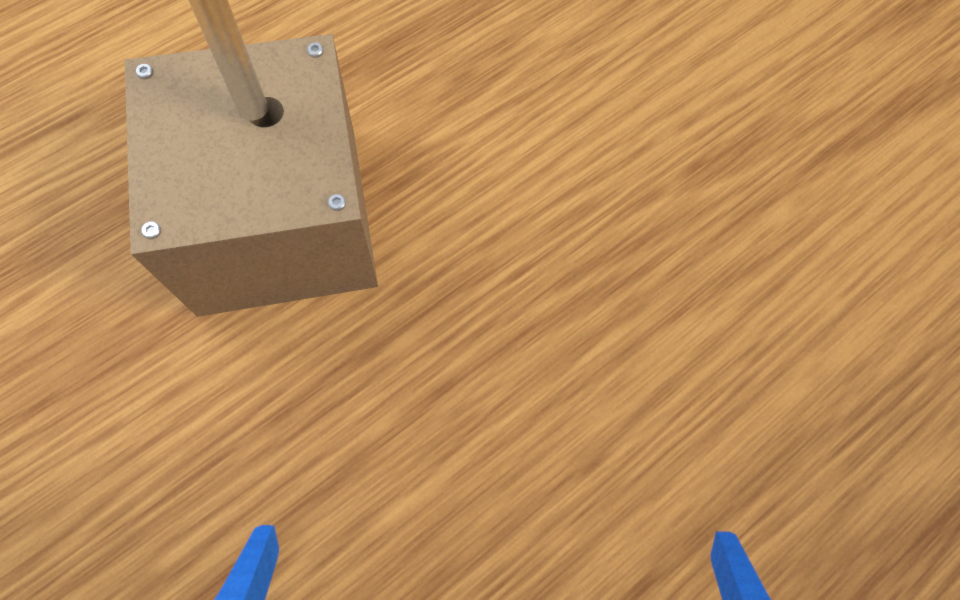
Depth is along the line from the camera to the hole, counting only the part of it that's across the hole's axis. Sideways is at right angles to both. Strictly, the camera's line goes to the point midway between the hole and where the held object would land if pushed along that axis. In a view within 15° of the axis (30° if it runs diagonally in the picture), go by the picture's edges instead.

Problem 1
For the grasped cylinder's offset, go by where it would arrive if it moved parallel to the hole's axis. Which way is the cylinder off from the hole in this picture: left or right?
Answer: left
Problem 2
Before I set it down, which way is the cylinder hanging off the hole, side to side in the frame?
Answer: Left
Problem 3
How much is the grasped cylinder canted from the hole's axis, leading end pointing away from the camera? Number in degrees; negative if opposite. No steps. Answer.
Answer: -5
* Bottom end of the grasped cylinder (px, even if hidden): (254, 110)
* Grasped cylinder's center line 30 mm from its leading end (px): (219, 26)
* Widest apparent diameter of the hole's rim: 37 px
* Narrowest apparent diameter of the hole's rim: 30 px
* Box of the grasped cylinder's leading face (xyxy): [242, 101, 265, 119]
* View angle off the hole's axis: 37 deg
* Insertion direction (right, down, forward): [-0.05, 0.35, 0.94]
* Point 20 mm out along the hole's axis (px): (246, 65)
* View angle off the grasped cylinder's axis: 42 deg
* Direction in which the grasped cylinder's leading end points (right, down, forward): [-0.02, 0.43, 0.90]
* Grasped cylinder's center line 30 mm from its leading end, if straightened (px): (221, 35)
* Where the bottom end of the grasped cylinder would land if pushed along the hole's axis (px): (255, 113)
